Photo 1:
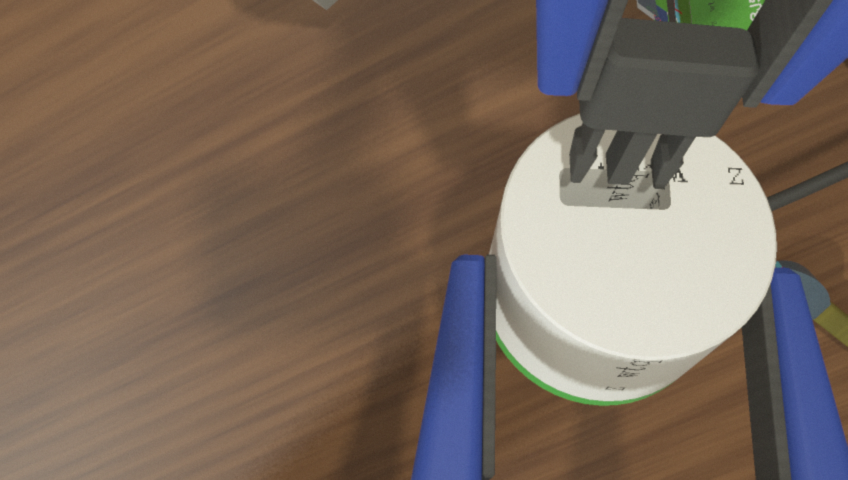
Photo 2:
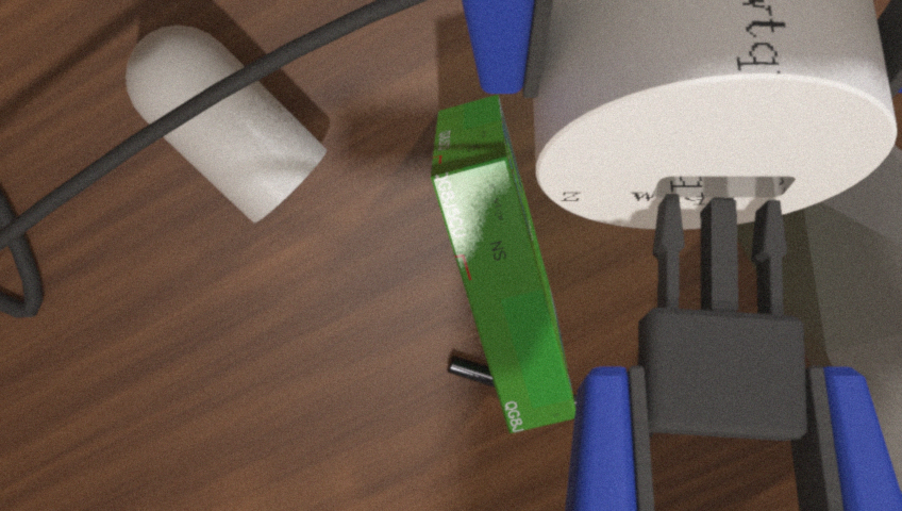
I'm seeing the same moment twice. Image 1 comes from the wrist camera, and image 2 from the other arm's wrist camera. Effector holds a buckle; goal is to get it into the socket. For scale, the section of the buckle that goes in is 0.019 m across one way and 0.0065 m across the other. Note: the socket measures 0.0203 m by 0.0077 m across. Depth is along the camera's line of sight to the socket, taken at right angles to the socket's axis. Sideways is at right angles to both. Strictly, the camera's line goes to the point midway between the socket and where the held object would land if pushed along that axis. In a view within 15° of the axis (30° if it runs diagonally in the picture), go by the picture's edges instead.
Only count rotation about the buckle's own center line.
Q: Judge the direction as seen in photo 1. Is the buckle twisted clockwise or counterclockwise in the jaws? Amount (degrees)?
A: 0 degrees
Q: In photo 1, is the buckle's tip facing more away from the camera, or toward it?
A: Away
